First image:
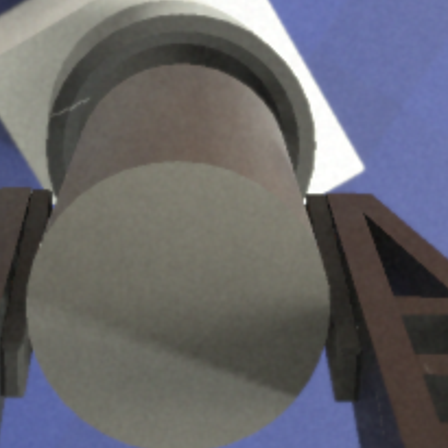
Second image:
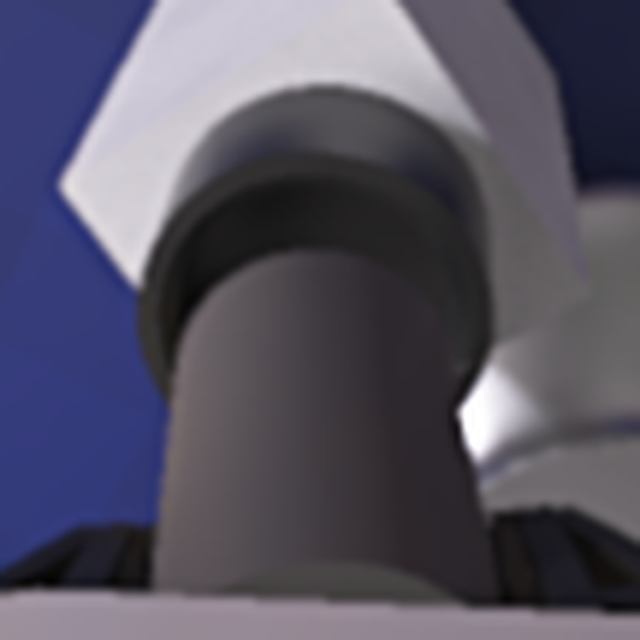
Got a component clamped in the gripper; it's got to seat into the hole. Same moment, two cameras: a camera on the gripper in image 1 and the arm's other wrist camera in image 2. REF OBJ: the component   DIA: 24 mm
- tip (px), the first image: (181, 168)
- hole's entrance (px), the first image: (181, 148)
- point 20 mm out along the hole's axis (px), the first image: (195, 180)
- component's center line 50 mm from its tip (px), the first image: (178, 298)
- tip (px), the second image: (316, 382)
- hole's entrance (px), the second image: (314, 322)
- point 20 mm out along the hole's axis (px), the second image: (299, 419)
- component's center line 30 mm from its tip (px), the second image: (322, 551)
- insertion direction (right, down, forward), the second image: [0.11, -0.53, 0.84]
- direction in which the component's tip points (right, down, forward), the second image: [0.03, -0.51, 0.86]
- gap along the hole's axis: 12.8 mm
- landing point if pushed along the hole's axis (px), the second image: (325, 321)
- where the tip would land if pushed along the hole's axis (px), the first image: (173, 148)

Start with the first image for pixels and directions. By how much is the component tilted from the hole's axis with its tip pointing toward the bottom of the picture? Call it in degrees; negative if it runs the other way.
-1

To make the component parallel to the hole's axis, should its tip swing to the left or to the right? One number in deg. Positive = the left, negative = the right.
5

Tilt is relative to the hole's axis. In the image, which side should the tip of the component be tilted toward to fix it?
Left
